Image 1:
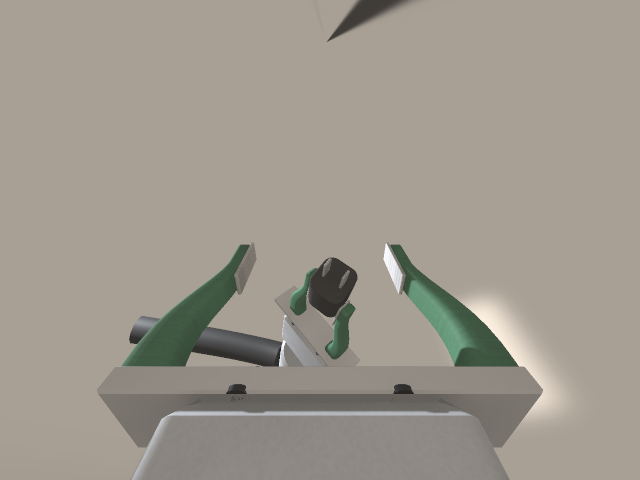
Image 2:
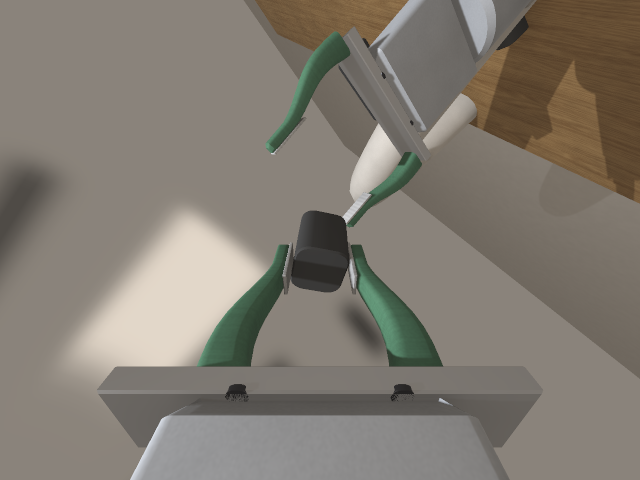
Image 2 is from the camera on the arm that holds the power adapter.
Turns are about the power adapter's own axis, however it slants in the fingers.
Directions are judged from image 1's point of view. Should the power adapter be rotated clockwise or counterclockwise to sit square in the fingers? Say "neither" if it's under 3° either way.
Clockwise

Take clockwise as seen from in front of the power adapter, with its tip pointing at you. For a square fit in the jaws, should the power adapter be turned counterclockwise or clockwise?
Clockwise

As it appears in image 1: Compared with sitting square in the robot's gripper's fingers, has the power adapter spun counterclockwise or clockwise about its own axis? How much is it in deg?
Counterclockwise, 12°
